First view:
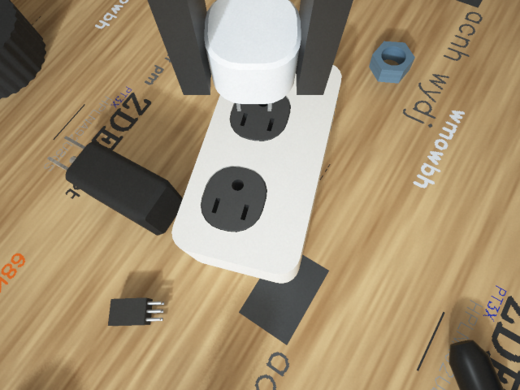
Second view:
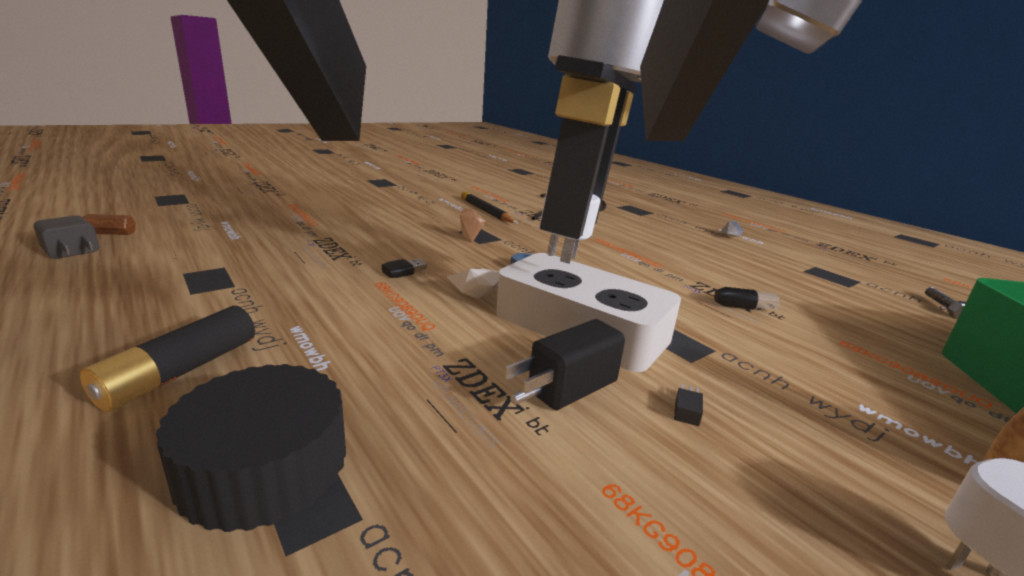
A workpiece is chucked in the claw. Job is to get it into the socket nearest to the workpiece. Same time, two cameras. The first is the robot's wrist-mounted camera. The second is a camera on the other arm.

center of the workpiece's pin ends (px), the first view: (254, 94)
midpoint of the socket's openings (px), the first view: (260, 112)
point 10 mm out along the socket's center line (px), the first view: (258, 99)
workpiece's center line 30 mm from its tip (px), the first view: (253, 46)
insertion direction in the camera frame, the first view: [0.09, 0.35, 0.93]
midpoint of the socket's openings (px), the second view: (557, 278)
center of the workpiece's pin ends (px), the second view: (559, 257)
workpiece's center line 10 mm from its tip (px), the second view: (563, 242)
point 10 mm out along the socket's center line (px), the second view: (559, 263)
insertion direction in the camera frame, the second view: [-0.07, 0.91, 0.40]
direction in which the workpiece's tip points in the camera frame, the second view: [-0.18, 0.92, 0.35]
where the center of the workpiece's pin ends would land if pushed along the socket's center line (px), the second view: (556, 278)
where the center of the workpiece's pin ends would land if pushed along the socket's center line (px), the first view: (257, 112)
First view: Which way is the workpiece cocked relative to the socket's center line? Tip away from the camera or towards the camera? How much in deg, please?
away, 5 degrees
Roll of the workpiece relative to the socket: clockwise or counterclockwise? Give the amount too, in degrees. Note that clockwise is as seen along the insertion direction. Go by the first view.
counterclockwise, 15 degrees
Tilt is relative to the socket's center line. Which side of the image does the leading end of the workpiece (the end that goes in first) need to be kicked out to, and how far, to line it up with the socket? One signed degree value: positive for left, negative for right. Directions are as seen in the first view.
-4°
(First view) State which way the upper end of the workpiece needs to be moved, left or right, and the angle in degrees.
Left, 4 degrees
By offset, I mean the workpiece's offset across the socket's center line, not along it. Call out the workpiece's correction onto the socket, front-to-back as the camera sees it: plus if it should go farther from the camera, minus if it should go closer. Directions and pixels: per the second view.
+1.2 mm
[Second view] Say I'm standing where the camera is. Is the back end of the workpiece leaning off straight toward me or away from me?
Away
